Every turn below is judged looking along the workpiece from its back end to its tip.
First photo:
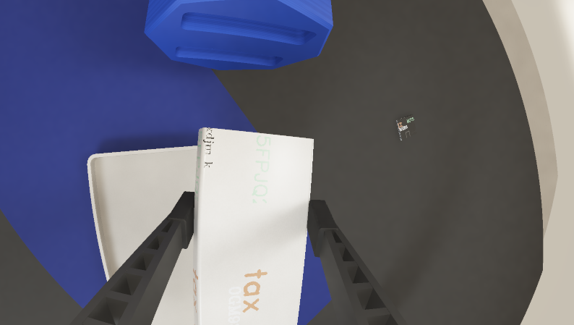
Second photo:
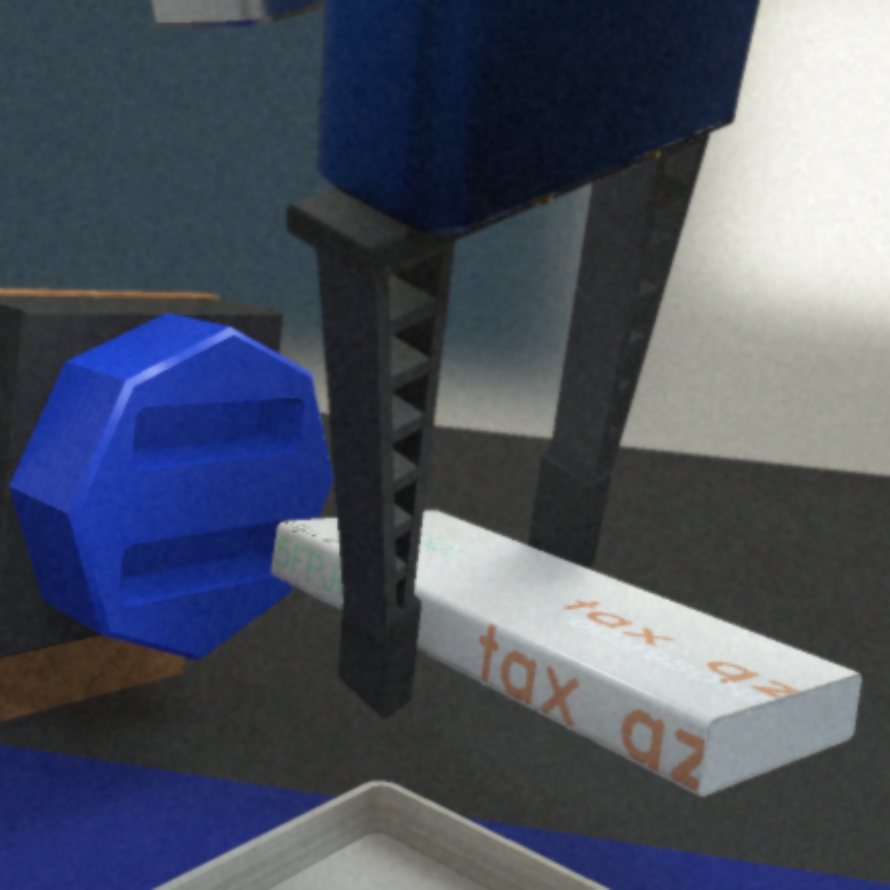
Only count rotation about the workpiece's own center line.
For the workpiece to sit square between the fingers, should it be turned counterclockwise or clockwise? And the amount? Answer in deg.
counterclockwise, 23°
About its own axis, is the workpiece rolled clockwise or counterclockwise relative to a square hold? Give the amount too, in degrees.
clockwise, 23°
